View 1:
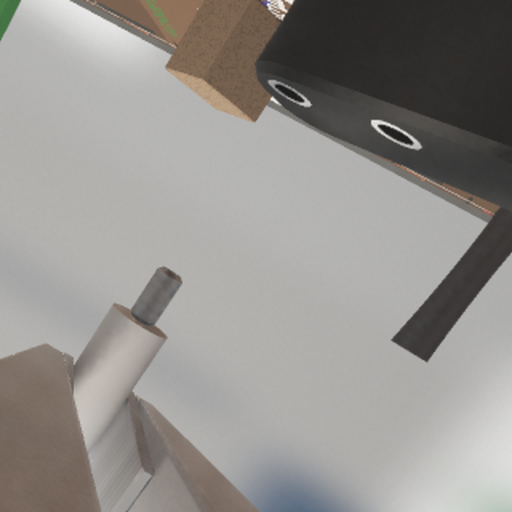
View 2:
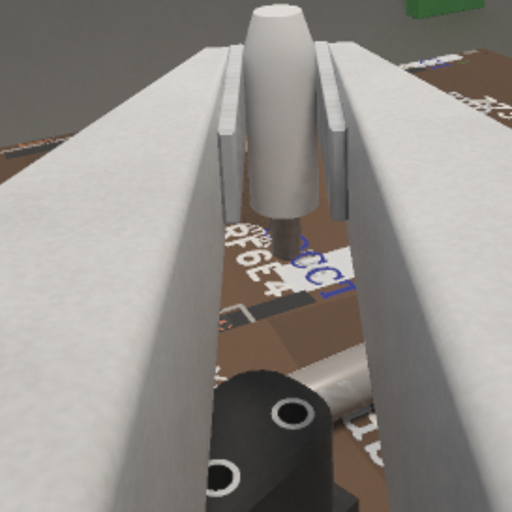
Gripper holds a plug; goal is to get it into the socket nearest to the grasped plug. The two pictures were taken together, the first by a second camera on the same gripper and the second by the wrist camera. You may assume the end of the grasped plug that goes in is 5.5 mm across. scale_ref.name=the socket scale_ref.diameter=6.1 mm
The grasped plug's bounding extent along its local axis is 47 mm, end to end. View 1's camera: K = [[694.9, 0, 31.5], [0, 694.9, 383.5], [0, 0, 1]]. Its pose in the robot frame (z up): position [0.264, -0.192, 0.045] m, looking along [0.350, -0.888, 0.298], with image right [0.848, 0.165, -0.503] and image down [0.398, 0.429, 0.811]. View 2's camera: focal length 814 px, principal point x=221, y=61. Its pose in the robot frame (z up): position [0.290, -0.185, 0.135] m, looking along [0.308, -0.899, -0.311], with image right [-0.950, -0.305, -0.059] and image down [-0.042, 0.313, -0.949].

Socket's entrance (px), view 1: x=289, y=93
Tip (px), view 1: x=172, y=271
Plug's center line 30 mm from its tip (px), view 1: x=88, y=399
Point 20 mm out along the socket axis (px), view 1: x=222, y=196
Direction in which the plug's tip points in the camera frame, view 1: [0.50, -0.81, -0.30]
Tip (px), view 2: x=286, y=255
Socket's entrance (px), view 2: x=292, y=413
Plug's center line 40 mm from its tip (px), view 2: x=278, y=49
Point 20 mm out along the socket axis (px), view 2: x=289, y=328
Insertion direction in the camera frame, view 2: [0.06, 0.95, 0.31]
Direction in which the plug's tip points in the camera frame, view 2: [0.06, 0.95, 0.31]
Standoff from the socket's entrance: 36.0 mm
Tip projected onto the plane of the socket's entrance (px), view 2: x=292, y=413
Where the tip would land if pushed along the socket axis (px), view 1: x=289, y=93
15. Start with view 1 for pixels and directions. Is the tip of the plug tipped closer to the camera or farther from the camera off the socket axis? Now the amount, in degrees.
0°
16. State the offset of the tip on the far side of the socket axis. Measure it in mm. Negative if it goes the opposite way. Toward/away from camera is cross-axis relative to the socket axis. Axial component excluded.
0.0
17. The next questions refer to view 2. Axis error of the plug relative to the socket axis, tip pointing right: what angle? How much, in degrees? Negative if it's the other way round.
0
